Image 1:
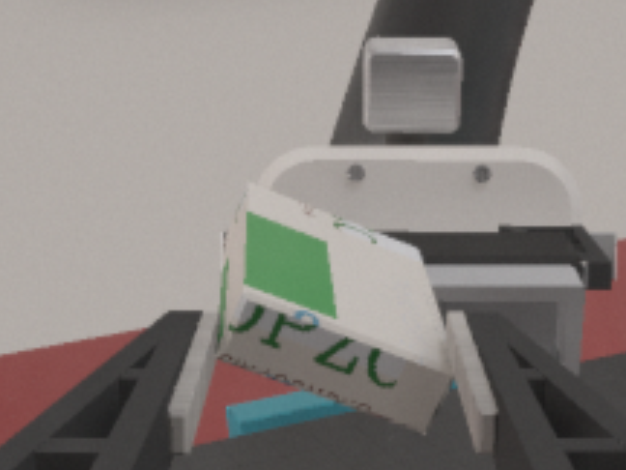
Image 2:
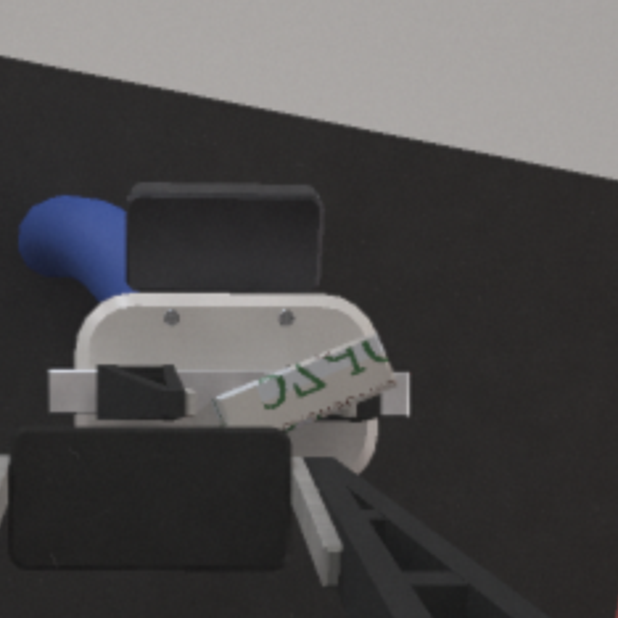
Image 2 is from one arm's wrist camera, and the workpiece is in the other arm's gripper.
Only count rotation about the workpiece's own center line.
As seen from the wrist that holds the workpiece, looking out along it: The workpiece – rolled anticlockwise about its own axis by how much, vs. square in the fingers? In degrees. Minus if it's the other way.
-22.8

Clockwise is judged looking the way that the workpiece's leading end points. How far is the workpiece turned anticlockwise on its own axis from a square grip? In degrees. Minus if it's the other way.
-22.8

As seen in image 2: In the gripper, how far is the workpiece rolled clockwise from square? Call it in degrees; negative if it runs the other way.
-22.8

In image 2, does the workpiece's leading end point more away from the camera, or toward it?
toward
